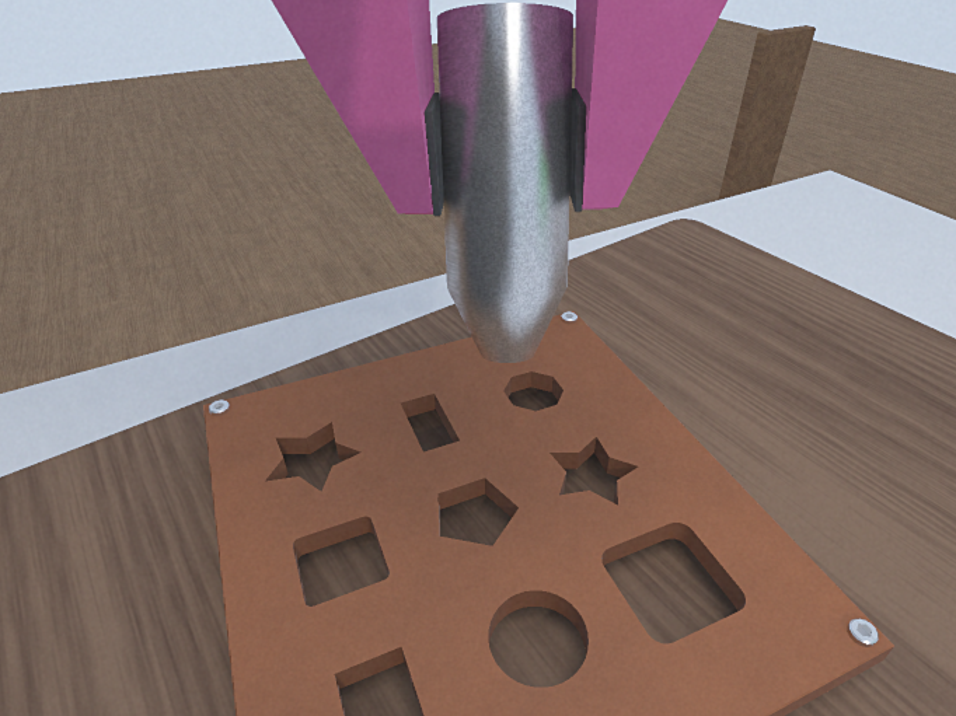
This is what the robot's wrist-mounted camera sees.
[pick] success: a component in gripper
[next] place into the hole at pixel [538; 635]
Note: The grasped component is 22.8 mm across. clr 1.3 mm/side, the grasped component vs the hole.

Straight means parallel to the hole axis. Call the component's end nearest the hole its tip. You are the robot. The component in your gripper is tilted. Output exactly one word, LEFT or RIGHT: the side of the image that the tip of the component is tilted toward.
RIGHT

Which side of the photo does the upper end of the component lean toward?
The left.

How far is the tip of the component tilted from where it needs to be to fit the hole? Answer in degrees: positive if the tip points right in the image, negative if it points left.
+2°

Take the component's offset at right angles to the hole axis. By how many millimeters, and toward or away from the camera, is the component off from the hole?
15.6 mm away from the camera.

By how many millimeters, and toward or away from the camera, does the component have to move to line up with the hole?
15.6 mm toward the camera.

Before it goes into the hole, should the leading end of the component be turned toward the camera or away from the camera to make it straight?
away

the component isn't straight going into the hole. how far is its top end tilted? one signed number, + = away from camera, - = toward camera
+20°

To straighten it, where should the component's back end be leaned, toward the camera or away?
It should be leaned toward the camera.

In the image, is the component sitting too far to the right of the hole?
No

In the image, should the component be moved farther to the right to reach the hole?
Yes
